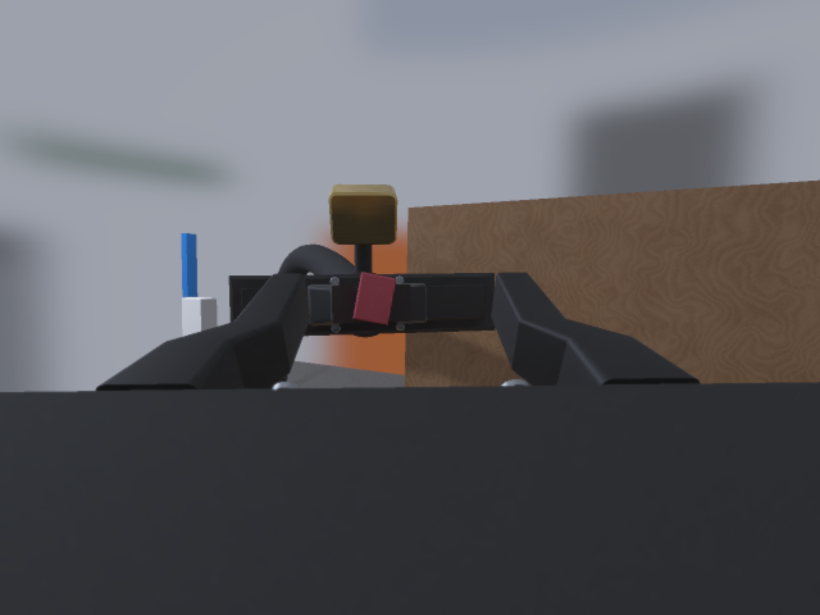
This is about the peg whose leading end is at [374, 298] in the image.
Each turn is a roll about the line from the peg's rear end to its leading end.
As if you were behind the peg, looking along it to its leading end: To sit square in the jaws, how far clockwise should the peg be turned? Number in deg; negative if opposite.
11.7
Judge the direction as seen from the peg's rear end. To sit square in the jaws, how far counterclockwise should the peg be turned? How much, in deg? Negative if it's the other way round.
-11.7
